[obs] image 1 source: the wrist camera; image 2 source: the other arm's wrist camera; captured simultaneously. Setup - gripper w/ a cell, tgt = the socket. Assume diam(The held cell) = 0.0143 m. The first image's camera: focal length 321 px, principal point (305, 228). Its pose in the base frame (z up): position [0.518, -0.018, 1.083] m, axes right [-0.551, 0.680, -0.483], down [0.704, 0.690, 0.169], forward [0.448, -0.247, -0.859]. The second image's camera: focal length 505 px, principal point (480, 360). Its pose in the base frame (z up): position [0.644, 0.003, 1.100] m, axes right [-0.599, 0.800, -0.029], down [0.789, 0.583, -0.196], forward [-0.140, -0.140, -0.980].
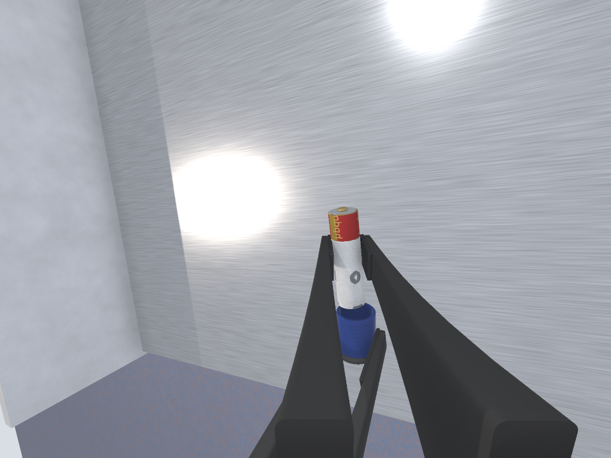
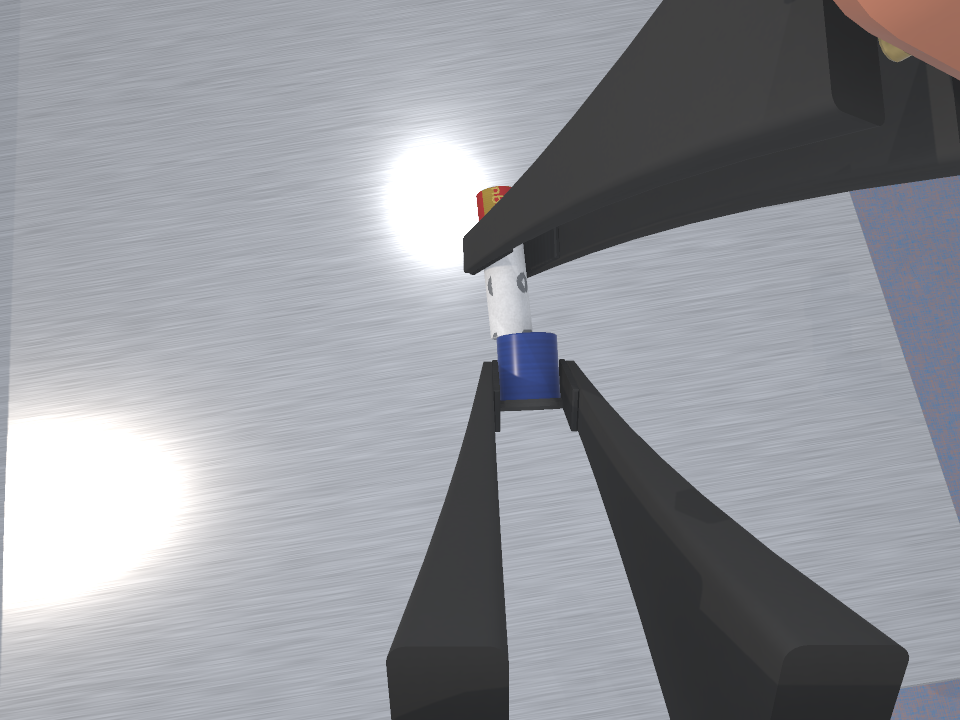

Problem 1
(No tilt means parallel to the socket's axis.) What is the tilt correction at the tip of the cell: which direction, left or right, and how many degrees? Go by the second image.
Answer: Left, 3°
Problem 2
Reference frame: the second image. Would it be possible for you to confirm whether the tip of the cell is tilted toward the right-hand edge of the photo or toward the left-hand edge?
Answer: It is tilted toward the right-hand edge.
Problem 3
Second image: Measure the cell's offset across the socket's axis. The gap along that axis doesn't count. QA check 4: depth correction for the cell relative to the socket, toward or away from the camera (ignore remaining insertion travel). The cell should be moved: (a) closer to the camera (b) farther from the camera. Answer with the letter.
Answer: a
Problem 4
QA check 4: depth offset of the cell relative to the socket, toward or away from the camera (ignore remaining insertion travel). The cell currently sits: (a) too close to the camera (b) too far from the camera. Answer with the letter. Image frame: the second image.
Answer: b
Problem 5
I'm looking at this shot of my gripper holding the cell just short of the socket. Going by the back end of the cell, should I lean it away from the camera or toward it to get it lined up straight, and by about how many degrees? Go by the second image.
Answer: Away from the camera, 2°
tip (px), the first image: (351, 302)
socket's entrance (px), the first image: (355, 310)
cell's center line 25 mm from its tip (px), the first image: (347, 258)
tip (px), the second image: (512, 337)
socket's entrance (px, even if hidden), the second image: (526, 336)
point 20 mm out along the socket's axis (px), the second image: (523, 276)
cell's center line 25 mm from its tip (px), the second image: (504, 264)
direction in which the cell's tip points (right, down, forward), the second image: [0.10, 0.99, -0.04]
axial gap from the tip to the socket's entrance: 0.6 mm
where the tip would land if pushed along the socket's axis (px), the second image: (512, 339)
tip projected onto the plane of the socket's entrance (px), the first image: (351, 303)
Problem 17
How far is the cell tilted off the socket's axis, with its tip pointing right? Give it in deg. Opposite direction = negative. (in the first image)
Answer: 4
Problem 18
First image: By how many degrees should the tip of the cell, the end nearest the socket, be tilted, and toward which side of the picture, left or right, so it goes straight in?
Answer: 4° to the left
